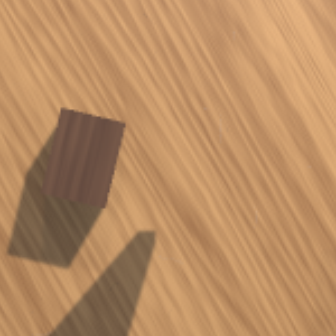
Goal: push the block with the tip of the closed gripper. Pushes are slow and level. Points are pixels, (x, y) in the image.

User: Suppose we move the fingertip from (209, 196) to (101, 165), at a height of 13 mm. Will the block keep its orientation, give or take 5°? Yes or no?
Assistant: Yes
